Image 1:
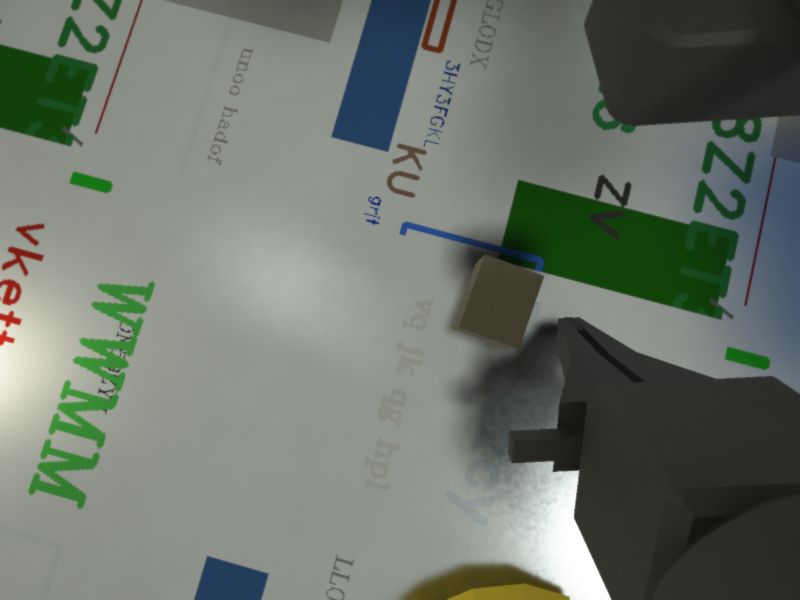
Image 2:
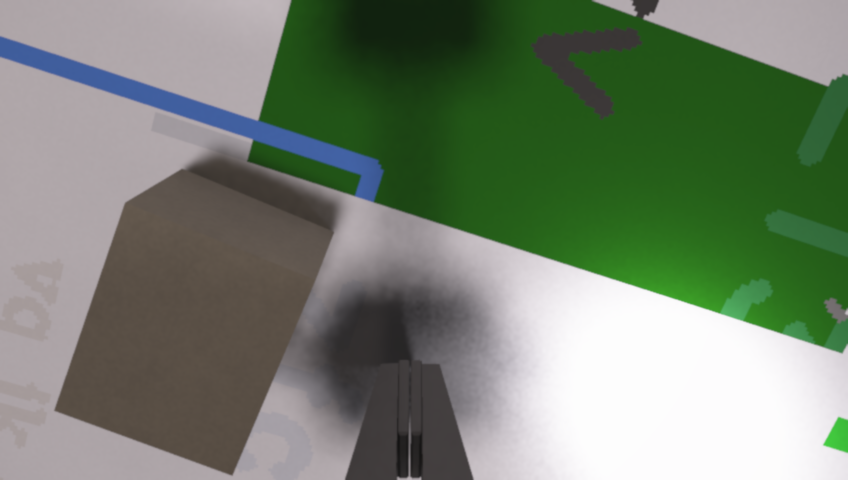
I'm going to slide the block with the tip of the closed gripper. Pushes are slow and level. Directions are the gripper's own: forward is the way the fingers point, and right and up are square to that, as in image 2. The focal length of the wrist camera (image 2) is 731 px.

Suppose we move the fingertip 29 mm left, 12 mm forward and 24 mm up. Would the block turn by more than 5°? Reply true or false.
true
